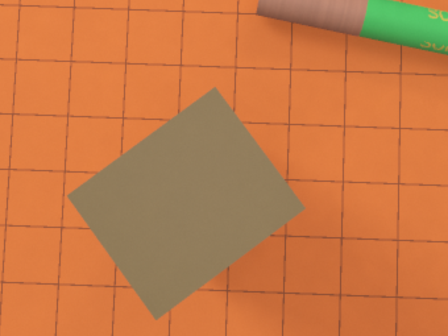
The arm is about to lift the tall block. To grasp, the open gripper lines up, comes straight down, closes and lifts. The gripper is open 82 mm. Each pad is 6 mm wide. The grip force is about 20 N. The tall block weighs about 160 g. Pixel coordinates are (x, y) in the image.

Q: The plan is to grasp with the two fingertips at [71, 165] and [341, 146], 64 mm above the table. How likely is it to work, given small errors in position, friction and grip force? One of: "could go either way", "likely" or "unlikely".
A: could go either way
